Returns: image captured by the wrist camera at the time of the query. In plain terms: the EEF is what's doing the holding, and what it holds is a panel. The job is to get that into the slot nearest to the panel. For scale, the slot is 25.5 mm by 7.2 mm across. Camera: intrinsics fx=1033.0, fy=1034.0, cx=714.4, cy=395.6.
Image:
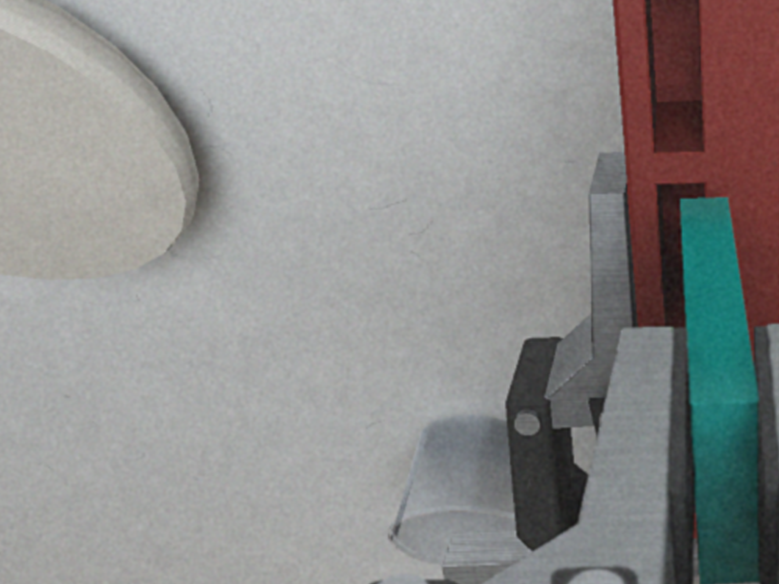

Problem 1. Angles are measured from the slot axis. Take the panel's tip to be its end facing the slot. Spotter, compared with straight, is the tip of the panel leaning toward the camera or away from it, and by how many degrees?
Away from the camera, 2.7°

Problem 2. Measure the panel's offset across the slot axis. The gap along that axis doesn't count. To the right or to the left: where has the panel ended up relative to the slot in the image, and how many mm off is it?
To the right, 3 mm
